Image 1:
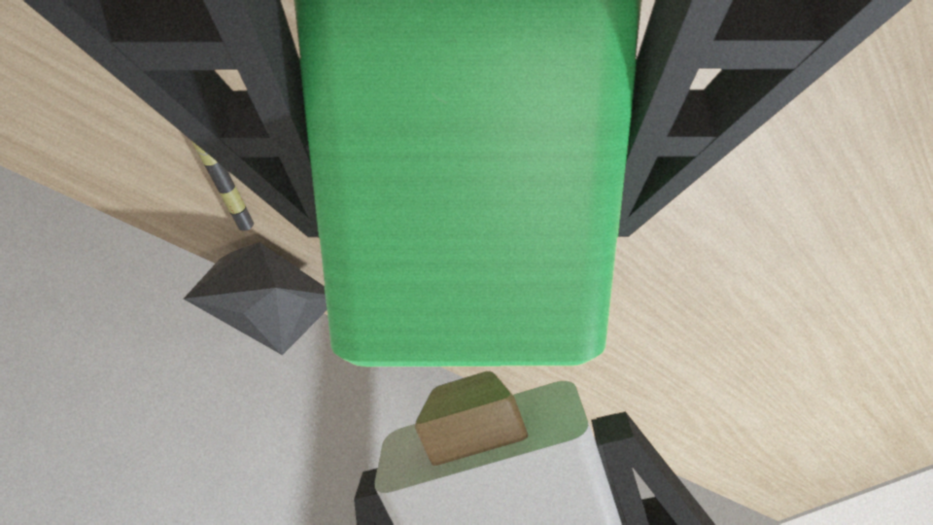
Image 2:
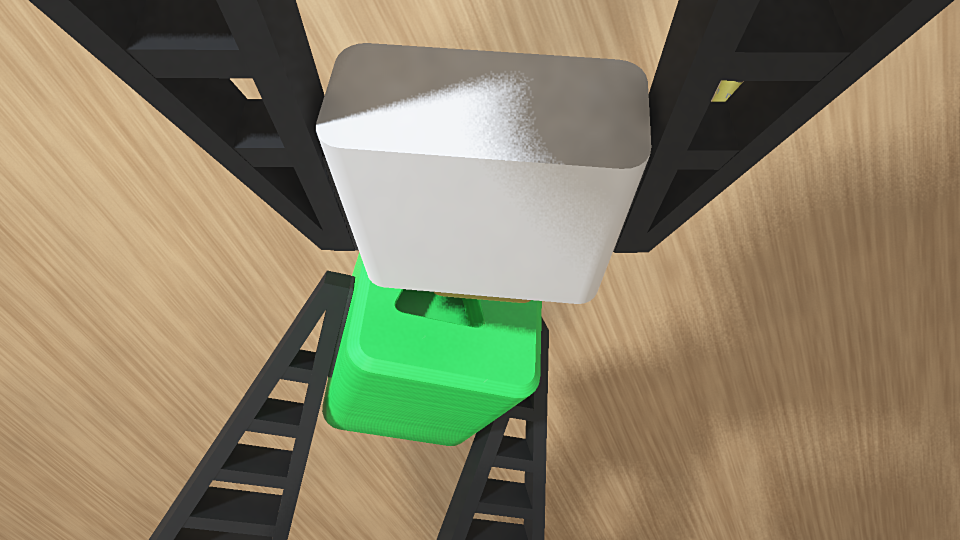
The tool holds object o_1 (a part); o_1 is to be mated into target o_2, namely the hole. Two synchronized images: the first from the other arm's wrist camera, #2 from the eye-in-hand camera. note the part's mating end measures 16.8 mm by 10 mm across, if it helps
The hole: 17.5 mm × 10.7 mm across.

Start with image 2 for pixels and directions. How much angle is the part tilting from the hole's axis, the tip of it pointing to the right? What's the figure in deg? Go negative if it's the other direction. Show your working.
Tip at (484, 275)
30 mm back along its center line: (485, 164)
If it were straight, that would be at (559, 173)
The difference has a component of 70.8 px to the left
At about 7.3 px/mm, that's 70.8 / 7.3 = 9.7 mm
Its rear end leans asin(9.7 / 30) = 19° that way, so its tip points to the right
=> 19
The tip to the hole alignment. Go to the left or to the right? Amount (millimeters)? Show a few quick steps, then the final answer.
Tip at (484, 275), hole at (442, 294)
Gap along the axis ≈ 14.0 mm
Pushed straight in, it lands at (460, 307)
Its miss has a component of 18.3 px to the right
Scale that way ≈ 5.03 px/mm
Offset = 18.3 / 5.03 = 3.6 mm
=> left, 3.6 mm
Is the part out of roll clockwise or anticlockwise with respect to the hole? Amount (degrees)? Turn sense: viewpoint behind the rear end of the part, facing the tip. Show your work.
Across its tip, its midline runs from (439, 271) to (529, 278)
Matched to the hole, that would run from (439, 272) to (529, 277)
So it's rolled about 1° clockwise
=> clockwise, 1°
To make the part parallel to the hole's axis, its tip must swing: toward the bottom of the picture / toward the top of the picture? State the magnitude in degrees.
0°
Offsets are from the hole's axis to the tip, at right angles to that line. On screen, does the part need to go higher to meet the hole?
Yes
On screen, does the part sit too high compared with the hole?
No
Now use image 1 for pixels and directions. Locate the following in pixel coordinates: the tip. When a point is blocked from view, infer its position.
(462, 394)
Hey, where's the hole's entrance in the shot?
(485, 313)
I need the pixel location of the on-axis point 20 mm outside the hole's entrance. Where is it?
(484, 416)
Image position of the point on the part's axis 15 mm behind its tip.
(490, 463)
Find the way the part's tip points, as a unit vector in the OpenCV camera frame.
[-0.33, -0.88, -0.35]
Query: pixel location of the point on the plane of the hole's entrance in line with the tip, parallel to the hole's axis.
(461, 318)
